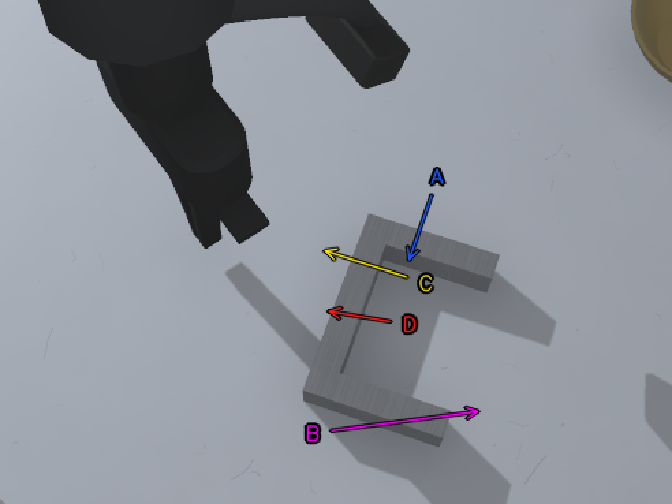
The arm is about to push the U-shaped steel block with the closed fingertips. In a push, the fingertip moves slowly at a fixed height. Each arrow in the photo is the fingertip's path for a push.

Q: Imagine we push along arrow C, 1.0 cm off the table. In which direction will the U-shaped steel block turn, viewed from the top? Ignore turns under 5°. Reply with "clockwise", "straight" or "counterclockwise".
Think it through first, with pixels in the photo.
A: The push goes from (406, 276) to (325, 250).
In the photo, it goes mostly left.
The center of mass is at (384, 321).
The push's line passes above the center of mass.
Pushing left, above the center of mass, turns it counterclockwise.
Answer: counterclockwise
